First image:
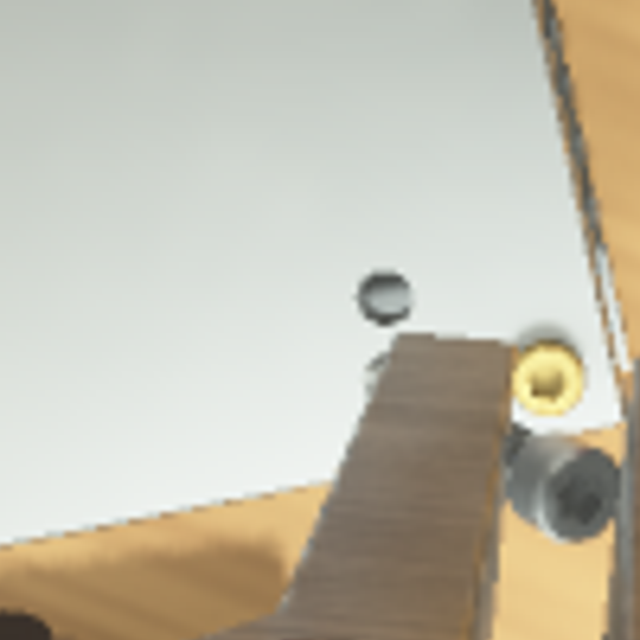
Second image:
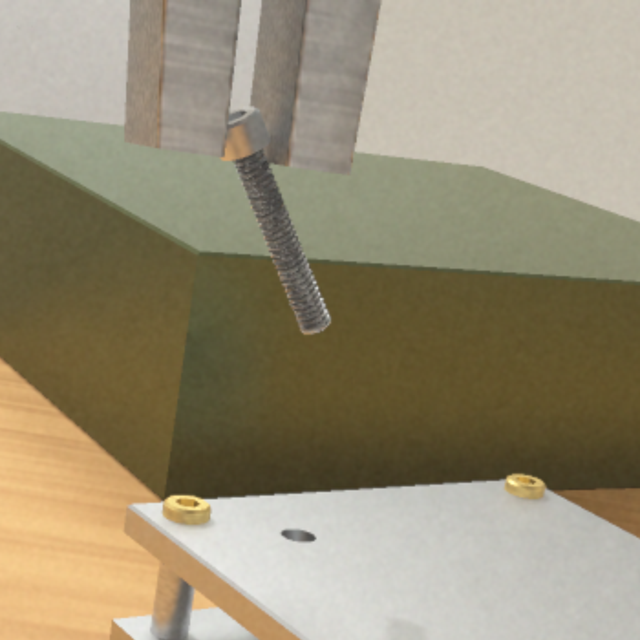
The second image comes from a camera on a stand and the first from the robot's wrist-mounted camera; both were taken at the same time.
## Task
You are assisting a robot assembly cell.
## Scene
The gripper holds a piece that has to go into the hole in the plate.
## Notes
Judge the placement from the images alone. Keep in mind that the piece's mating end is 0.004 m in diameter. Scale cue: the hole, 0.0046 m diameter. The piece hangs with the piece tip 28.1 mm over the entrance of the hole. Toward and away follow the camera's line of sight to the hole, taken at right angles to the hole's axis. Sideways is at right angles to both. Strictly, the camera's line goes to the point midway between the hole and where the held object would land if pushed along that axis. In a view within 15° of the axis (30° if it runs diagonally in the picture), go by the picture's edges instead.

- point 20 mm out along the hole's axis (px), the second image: (323, 387)
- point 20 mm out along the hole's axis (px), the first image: (357, 368)
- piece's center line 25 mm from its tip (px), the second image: (240, 135)
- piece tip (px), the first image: (386, 378)
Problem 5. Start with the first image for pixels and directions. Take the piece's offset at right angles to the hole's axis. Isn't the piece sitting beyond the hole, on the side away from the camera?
No
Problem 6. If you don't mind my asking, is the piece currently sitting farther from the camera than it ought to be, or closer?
closer
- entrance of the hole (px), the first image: (384, 298)
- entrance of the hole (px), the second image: (298, 535)
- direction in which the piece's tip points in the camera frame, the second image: [0.31, 0.82, 0.49]
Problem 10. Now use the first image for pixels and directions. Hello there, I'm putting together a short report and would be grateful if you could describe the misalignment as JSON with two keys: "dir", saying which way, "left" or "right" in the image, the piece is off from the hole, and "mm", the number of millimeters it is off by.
{"dir": "right", "mm": 2.2}
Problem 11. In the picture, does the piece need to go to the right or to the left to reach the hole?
It needs to go to the left.
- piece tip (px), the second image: (316, 326)
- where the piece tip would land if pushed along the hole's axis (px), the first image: (421, 278)
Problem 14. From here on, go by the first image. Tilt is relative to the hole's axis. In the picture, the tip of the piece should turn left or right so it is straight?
right
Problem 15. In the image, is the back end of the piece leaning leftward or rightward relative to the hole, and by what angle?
Rightward, 29°
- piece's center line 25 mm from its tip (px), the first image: (563, 486)
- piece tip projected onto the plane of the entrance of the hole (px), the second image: (281, 540)
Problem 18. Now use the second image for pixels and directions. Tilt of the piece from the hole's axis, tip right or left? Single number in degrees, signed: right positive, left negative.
29
